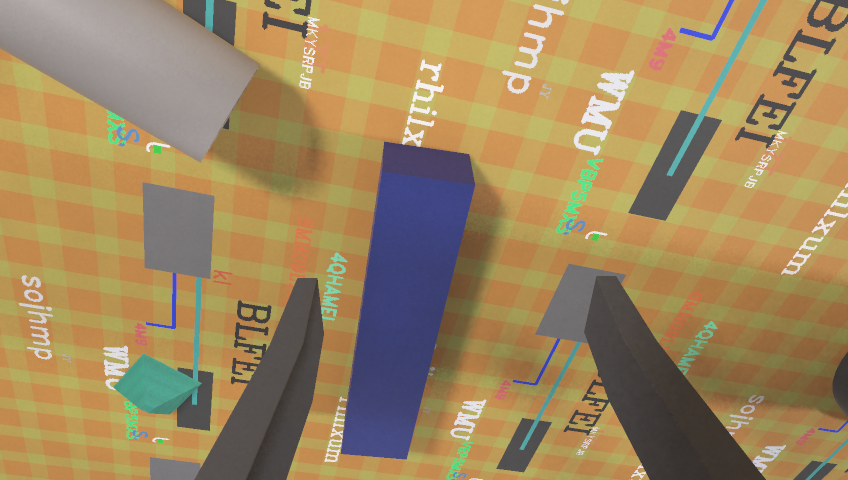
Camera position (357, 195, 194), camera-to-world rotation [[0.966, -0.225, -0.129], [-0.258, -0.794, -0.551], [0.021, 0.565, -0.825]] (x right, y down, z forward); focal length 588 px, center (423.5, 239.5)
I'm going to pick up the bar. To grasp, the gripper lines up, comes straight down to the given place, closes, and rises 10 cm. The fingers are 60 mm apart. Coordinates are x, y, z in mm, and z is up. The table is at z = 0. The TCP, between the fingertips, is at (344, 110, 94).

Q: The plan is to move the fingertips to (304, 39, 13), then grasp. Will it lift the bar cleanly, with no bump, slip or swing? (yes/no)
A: yes

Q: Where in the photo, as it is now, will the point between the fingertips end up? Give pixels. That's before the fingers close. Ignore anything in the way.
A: (386, 322)

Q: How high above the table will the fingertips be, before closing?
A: 13 mm

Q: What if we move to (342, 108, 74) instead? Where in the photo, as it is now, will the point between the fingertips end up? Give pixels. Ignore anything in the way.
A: (444, 259)

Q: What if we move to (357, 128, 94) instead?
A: (495, 226)
